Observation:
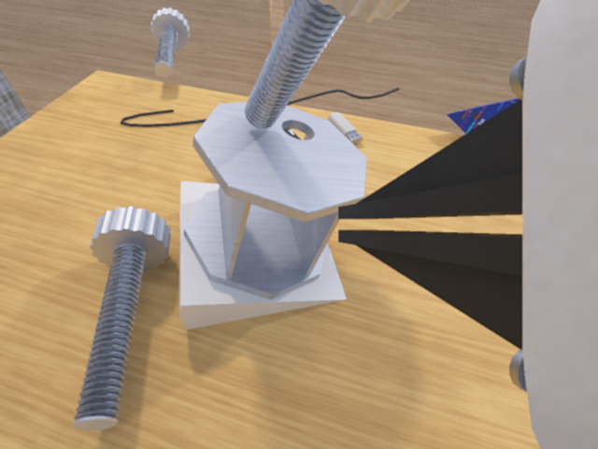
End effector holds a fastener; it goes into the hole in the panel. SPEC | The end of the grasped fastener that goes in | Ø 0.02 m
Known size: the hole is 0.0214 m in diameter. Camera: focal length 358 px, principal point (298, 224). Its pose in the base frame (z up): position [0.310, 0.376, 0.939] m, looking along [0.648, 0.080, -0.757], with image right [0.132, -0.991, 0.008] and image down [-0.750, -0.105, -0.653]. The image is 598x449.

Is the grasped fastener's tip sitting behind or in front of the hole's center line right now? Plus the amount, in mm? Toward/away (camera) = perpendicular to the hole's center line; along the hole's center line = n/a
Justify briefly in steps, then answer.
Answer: Tip at (260, 114), hole at (298, 129)
Gap along the axis ≈ 6.6 mm
Pushed straight in, it lands at (258, 124)
Its miss has a component of 7.0 px toward the viewer
Scale that way ≈ 0.85 px/mm
Offset = 7.0 / 0.85 = 8.2 mm
So: In front, 8.2 mm
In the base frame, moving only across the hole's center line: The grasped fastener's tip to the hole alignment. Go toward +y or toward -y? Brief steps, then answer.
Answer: Move to the right ≈ 24.1 mm, along [0.00, -0.96, -0.27]
Move away from the viewer ≈ 8.2 mm, along [1.00, 0.03, -0.09]
y: 24.1 × -0.96 + 8.2 × 0.03 = -22.9 mm
So: -y
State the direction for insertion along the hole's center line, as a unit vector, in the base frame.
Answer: [-0.10, 0.27, -0.96]
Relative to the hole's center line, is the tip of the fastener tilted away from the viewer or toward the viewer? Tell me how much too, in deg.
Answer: Away, 28°
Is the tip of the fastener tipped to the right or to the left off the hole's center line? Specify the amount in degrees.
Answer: Left, 10°
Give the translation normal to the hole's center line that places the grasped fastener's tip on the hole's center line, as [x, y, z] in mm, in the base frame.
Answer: [8.3, -23.0, -7.3]
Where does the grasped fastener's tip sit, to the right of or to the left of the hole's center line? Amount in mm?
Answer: Left, 24.1 mm
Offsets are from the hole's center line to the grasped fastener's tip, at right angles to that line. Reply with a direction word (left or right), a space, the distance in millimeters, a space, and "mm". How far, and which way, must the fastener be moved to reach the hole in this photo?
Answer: right 24.1 mm
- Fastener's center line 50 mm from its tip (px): (290, 60)
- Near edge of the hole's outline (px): (296, 138)
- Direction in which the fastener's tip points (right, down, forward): [-0.37, 0.21, 0.91]
